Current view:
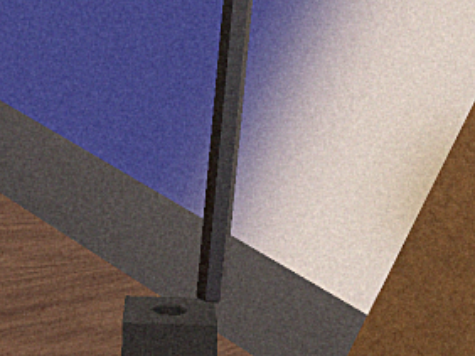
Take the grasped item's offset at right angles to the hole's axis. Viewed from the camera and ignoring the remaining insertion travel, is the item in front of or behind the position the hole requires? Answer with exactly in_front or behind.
in_front

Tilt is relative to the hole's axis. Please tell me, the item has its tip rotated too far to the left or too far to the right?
Too far to the left.

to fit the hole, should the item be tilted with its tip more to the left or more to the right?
right

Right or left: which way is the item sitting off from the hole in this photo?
right

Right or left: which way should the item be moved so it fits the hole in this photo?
left
